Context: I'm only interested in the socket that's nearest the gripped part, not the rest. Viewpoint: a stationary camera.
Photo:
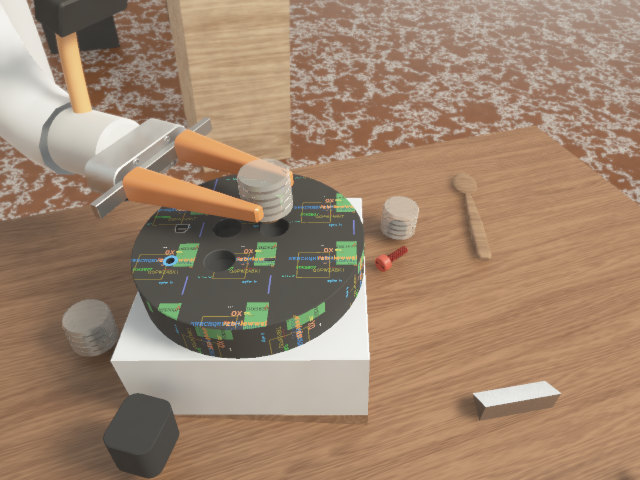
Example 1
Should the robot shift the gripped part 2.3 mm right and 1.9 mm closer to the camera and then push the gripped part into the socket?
Yes. It's already straight, so go ahead.
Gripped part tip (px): [269, 215]
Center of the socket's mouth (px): [274, 226]
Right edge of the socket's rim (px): [288, 224]
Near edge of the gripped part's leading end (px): [270, 223]
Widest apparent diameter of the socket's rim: 29 px
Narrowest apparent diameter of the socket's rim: 19 px
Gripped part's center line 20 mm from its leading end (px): [265, 192]
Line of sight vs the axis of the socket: 50 degrees
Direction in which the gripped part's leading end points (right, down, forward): [0.05, 0.74, 0.67]
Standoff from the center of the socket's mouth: 9.3 mm
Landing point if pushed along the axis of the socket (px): [270, 225]
